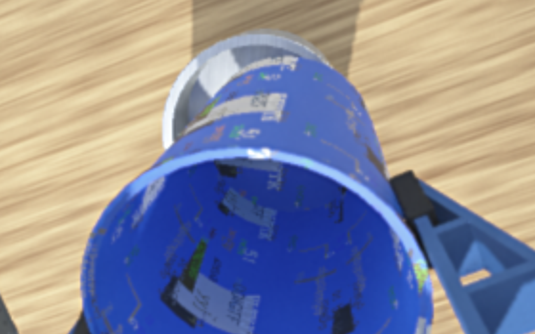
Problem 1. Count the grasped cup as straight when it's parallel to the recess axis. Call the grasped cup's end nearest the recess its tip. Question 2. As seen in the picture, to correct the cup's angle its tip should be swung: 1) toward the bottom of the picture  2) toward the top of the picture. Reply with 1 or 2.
1

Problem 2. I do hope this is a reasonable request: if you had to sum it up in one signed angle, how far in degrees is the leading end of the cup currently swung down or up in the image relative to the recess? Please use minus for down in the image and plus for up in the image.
+13°

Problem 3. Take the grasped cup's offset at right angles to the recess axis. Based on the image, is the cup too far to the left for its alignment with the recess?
No

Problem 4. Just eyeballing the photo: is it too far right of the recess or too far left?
It's too far right.

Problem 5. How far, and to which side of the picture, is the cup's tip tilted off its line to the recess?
4° to the right

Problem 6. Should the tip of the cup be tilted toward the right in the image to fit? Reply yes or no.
no

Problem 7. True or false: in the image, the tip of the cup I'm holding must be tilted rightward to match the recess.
False
